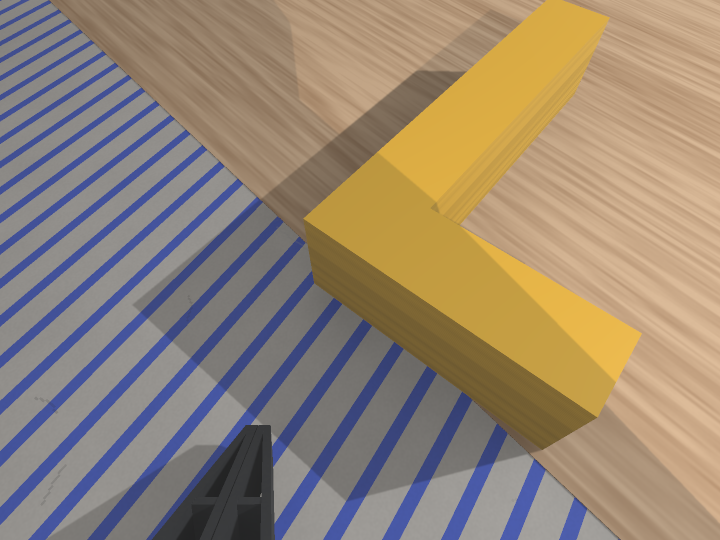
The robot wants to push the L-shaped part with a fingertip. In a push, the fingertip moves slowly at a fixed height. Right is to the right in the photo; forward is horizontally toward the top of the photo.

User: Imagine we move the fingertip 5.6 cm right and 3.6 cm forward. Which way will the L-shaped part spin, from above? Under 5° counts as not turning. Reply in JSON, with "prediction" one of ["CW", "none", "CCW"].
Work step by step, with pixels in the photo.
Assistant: The push goes from (259, 444) to (472, 309).
In the photo, it goes mostly right.
The center of mass is at (475, 185). Projected to the push's height, it's at (468, 209).
The push's line passes below the center of mass.
Pushing right, below the center of mass, turns it counterclockwise.
Answer: {"prediction": "CCW"}
